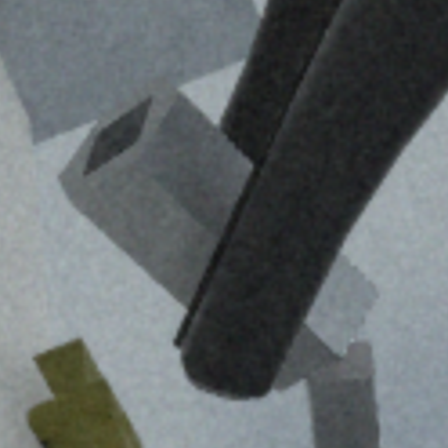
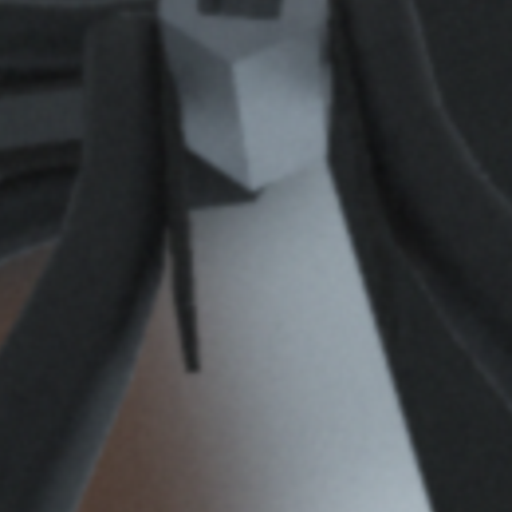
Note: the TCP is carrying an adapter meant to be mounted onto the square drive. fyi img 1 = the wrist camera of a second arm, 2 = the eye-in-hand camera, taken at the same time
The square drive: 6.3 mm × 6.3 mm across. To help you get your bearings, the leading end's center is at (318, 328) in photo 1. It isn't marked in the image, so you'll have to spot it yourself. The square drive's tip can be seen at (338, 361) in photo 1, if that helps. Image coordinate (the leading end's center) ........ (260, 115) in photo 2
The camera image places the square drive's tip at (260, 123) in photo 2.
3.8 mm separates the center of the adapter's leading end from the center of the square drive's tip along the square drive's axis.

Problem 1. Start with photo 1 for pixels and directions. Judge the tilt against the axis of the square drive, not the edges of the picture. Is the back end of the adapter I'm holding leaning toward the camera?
Yes.
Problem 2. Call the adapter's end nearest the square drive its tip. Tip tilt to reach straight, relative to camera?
4° toward the camera.
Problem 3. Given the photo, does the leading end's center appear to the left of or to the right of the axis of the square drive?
Left
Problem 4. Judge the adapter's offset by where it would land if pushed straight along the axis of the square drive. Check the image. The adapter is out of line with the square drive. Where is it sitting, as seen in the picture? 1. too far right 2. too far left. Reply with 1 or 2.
2
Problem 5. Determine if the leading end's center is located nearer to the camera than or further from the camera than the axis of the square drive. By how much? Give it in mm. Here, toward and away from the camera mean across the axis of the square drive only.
0 mm
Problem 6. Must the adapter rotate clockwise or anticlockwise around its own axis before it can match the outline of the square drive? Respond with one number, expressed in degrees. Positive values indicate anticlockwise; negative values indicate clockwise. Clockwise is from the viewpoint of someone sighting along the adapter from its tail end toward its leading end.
13
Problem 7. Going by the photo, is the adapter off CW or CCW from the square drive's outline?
It's off 13° CW.
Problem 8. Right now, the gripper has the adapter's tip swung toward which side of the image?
Right
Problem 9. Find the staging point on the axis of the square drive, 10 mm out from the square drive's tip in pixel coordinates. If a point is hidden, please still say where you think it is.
(327, 266)
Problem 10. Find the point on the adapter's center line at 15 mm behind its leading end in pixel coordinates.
(207, 222)
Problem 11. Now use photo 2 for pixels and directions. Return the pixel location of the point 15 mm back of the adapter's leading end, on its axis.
(250, 42)
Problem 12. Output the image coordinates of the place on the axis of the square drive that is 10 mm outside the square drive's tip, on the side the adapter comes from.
(269, 144)
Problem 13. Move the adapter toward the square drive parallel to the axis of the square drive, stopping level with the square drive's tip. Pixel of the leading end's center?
(256, 108)
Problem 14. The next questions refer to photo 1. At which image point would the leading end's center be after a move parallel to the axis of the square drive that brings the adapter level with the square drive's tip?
(322, 364)
